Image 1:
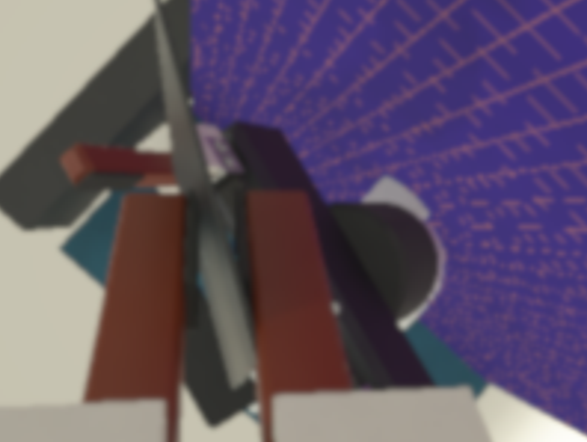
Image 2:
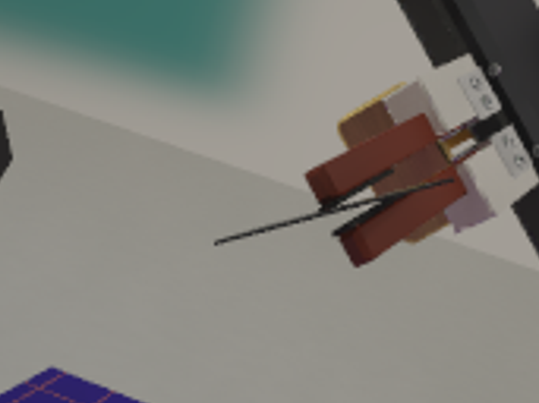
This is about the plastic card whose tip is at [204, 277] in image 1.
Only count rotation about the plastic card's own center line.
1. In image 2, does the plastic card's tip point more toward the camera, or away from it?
toward

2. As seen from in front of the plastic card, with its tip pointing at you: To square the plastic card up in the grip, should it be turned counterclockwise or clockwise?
counterclockwise

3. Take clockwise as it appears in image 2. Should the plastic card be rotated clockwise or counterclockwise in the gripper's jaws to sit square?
counterclockwise

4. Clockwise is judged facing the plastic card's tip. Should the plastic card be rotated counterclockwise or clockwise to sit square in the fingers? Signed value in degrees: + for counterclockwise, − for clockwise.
14

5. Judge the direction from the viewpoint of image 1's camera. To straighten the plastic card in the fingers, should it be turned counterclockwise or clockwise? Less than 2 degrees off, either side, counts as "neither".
clockwise
